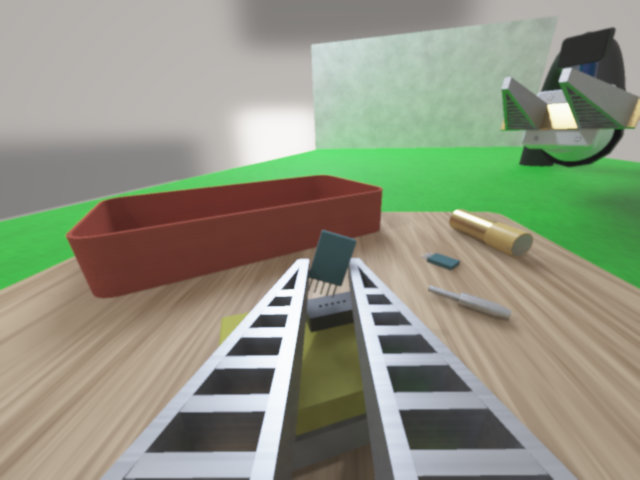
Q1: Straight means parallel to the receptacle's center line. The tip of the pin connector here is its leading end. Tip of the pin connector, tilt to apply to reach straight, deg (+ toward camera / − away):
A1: -10°

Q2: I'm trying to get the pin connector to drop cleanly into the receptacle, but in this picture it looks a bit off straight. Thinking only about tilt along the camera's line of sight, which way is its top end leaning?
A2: Away from the camera

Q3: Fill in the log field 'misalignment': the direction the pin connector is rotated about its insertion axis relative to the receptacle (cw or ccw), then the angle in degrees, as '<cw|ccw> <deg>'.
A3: cw 17

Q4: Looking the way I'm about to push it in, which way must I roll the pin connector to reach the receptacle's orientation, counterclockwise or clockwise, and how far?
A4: Counterclockwise, 17°.

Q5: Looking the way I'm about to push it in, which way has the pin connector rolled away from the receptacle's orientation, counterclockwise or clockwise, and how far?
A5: Clockwise, 17°.

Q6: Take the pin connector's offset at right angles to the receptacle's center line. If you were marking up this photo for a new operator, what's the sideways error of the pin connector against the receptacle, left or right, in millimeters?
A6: Left, 4.8 mm

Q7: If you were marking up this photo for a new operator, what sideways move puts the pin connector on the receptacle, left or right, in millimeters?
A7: Right, 4.8 mm

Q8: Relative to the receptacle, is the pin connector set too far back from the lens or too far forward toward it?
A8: Too far back from the lens, 1.1 mm.

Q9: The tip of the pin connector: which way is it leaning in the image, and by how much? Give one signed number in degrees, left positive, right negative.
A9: 18°

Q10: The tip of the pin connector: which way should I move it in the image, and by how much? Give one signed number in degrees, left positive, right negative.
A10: -18°
